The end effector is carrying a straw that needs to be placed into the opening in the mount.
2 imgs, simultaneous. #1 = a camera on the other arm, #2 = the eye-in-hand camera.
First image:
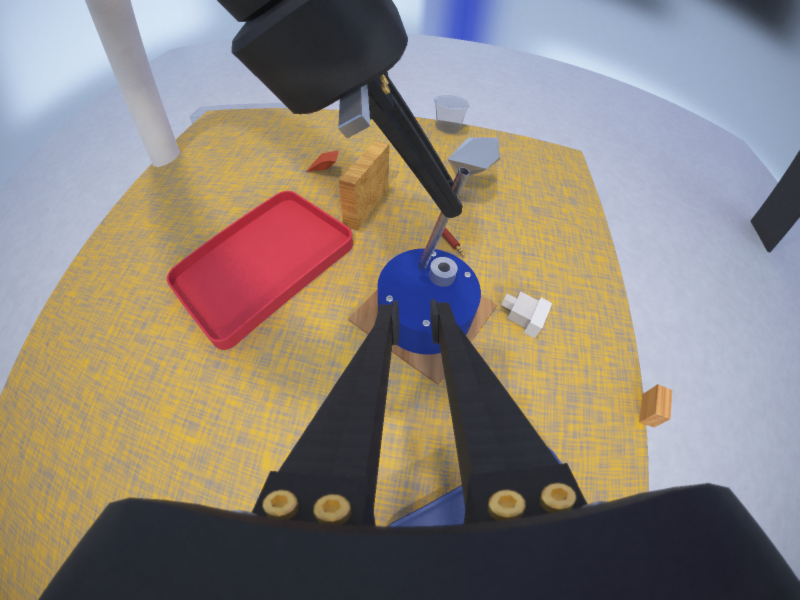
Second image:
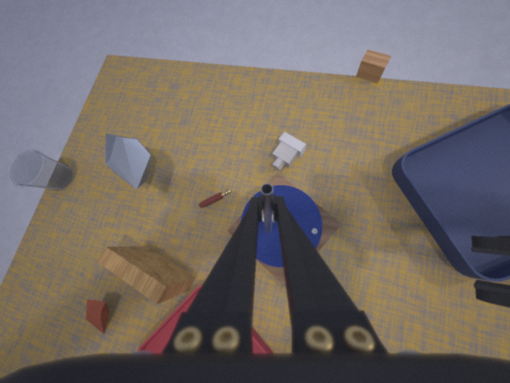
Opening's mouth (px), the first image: (444, 267)
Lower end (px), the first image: (421, 266)
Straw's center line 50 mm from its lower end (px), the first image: (439, 228)
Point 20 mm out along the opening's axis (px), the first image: (447, 250)
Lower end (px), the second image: (268, 229)
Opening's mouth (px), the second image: (268, 211)
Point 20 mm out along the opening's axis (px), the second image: (265, 208)
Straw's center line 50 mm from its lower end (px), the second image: (267, 216)
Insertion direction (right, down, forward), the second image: [0.17, 0.23, 0.96]
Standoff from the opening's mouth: 1.5 mm
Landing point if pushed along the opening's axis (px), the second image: (268, 230)
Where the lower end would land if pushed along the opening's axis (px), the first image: (421, 267)
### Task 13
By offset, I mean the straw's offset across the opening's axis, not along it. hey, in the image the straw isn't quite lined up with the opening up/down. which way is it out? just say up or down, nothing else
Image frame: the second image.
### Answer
down
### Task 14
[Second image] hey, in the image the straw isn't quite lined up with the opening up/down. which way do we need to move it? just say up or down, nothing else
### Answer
up
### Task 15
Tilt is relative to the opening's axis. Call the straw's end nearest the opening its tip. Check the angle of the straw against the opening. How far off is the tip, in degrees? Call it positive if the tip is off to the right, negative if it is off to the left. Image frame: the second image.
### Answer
-6.6°
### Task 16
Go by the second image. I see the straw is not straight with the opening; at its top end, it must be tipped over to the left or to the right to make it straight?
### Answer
It must be tipped to the left.
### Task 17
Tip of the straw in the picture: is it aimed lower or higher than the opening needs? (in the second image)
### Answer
lower
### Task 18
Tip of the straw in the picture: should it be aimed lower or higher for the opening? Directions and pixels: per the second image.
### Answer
higher
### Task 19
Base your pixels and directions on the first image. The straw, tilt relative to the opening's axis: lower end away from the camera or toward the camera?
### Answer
Away
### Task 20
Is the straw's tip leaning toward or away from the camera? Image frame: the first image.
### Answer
It's leaning away from the camera.
